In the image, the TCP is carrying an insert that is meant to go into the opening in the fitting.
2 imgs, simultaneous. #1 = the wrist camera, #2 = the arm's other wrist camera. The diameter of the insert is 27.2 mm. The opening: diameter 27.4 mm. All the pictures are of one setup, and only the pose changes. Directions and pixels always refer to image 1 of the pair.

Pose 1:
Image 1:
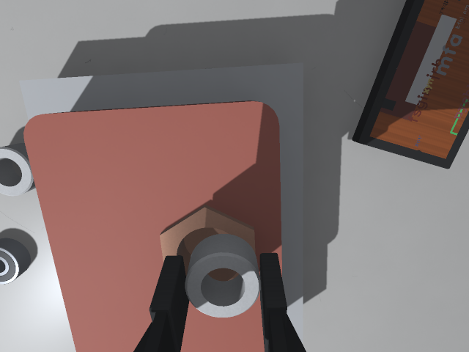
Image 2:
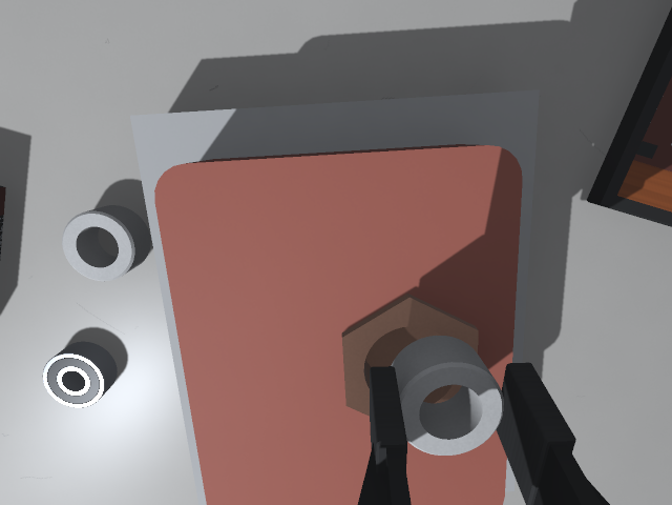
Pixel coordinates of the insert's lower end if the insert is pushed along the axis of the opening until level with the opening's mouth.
(224, 257)
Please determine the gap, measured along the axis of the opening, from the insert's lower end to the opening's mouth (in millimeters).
5.1

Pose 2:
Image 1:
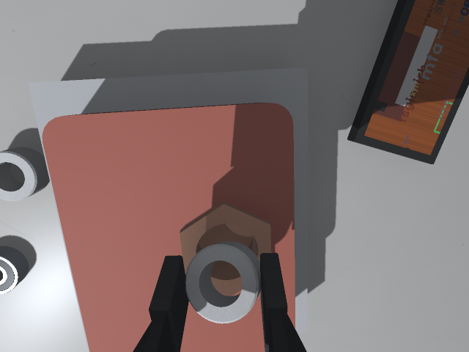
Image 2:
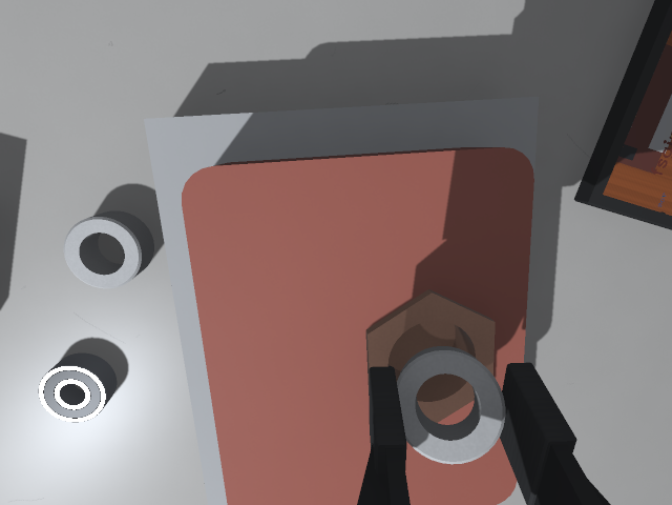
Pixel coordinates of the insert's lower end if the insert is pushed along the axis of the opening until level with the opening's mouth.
(227, 260)
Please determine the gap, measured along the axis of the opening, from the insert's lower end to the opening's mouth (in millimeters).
11.8

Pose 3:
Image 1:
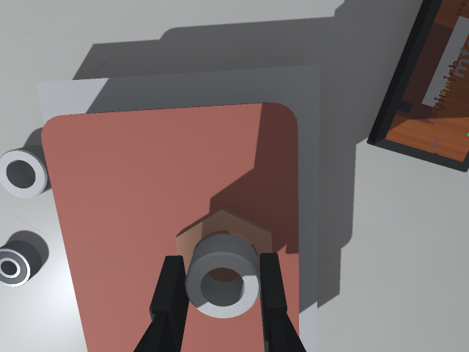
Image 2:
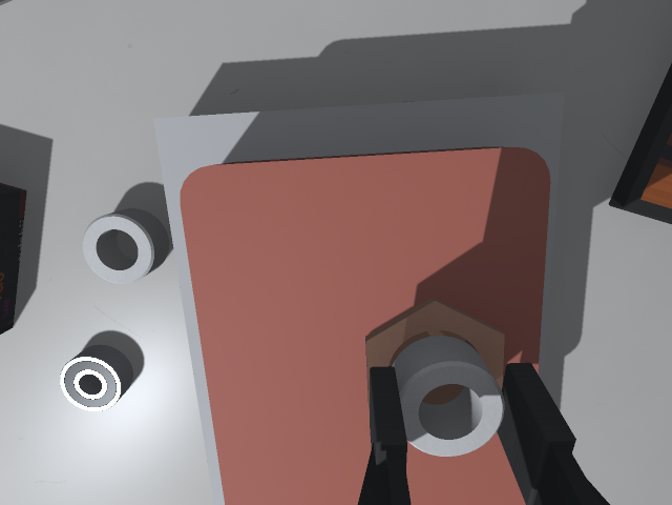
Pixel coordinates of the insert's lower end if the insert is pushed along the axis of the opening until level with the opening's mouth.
(225, 260)
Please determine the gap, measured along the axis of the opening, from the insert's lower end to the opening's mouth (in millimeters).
3.2

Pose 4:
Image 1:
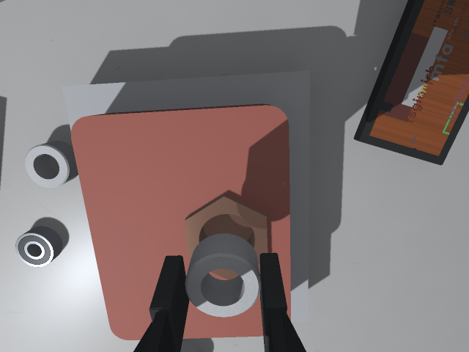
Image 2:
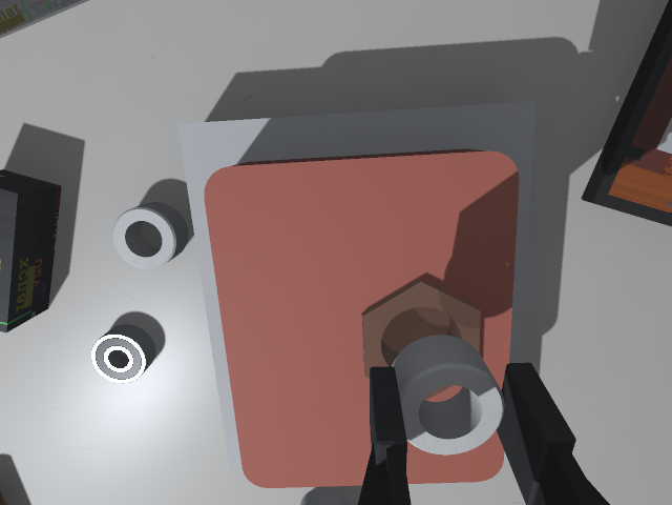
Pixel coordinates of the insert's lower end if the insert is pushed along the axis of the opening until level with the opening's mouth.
(227, 236)
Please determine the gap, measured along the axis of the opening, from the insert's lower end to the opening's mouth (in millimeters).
24.1

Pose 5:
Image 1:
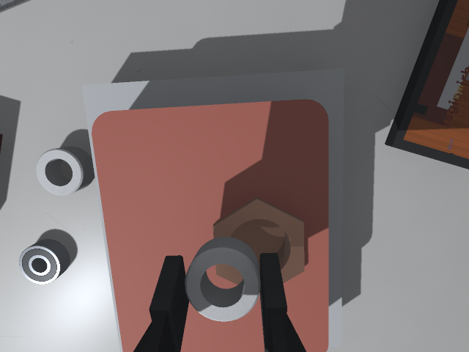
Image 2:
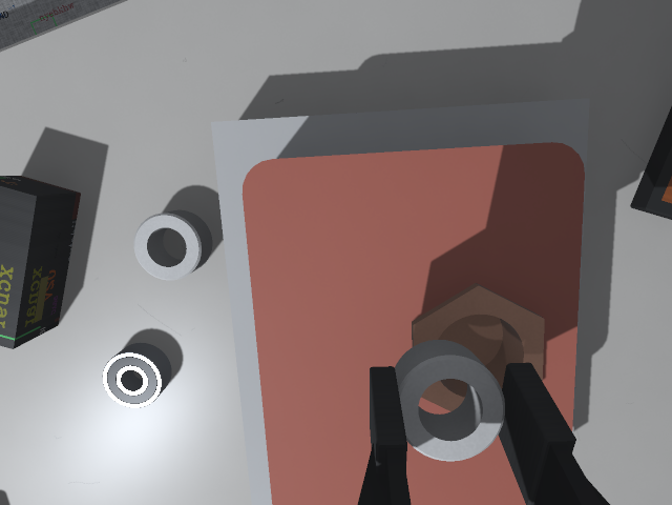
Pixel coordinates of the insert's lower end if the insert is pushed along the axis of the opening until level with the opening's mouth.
(226, 257)
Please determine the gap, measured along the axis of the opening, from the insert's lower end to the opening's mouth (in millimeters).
10.5

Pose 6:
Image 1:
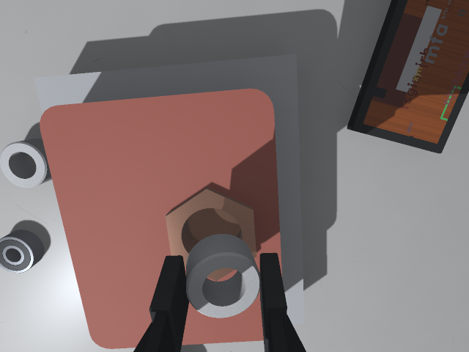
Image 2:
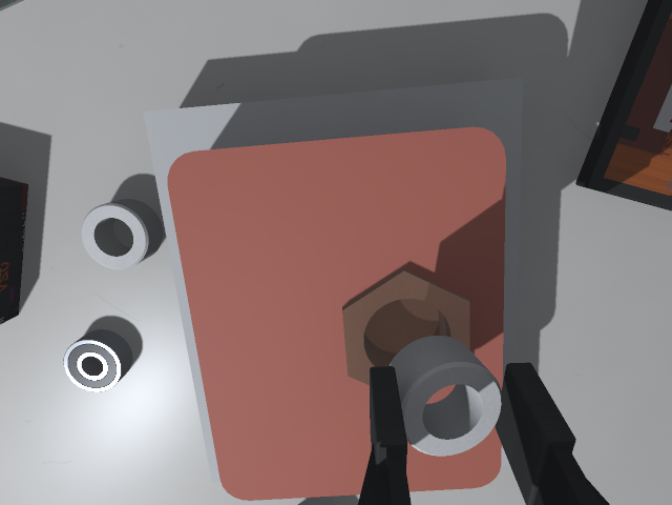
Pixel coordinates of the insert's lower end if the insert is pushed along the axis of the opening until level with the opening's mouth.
(222, 246)
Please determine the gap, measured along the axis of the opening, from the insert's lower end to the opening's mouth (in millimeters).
15.0
